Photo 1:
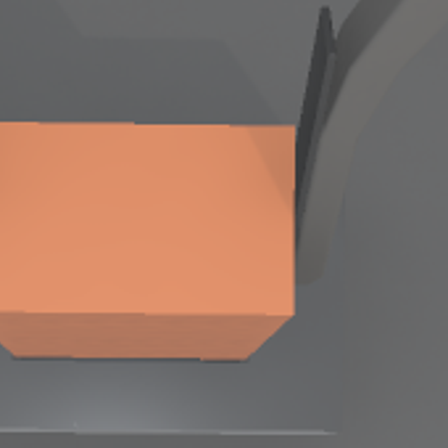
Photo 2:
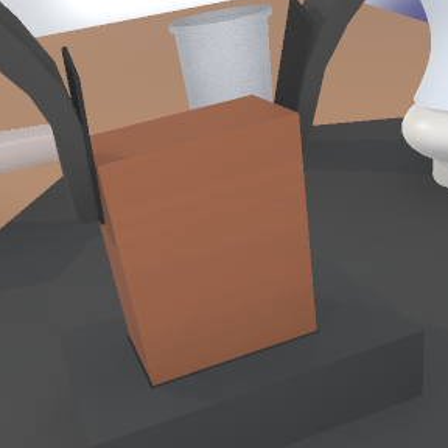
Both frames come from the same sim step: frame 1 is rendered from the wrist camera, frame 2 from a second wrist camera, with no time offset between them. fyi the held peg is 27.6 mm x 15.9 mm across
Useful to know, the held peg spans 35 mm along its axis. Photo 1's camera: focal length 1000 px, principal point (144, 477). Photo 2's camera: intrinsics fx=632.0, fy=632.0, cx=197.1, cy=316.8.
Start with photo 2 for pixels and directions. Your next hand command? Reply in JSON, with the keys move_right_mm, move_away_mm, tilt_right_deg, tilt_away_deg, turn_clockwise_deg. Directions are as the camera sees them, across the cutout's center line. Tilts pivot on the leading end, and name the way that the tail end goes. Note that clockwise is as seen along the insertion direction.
{"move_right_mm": 0.0, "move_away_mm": 0.0, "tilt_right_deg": 0, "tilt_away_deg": 0, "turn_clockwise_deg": 0}
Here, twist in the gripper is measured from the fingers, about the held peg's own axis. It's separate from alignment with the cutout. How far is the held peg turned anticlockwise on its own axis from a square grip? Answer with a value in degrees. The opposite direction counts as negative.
0
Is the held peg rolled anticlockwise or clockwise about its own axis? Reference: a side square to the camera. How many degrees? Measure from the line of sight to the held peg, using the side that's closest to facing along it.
15° anticlockwise
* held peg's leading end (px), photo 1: (131, 290)
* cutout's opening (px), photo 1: (131, 290)
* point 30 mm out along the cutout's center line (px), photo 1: (131, 231)
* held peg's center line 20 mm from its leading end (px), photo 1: (131, 255)
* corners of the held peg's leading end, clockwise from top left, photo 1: (15, 221), (247, 224), (246, 358), (14, 356)
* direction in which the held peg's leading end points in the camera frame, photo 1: [-0.01, -0.01, 1.00]
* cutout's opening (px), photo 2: (219, 334)
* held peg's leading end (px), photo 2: (219, 333)
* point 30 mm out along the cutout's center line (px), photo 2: (188, 159)
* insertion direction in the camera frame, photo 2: [0.17, 0.84, 0.51]
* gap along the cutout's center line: 0.1 mm
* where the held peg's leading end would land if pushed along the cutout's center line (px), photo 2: (219, 334)
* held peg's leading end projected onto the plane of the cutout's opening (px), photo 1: (131, 290)
